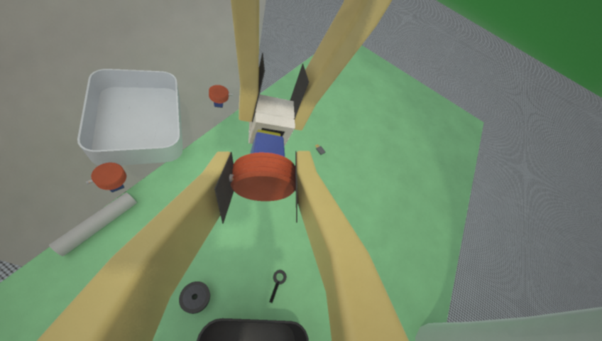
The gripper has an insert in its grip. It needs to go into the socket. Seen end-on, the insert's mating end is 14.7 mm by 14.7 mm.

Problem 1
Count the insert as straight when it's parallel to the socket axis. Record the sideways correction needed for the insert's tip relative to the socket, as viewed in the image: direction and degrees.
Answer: Left, 3°
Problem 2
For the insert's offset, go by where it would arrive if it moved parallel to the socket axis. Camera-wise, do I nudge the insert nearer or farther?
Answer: farther
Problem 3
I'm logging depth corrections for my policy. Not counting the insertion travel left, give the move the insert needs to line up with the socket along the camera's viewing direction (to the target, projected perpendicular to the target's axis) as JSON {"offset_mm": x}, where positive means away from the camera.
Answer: {"offset_mm": 2.3}
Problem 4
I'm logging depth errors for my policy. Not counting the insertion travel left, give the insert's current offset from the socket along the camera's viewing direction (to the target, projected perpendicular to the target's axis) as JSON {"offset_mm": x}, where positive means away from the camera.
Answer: {"offset_mm": -2.3}
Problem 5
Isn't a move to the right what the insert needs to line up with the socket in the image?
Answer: Yes
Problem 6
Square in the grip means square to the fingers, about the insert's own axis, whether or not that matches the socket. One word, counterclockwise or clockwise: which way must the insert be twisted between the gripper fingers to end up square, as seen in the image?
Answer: counterclockwise
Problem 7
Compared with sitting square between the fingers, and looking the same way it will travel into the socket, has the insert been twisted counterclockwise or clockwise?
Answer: clockwise
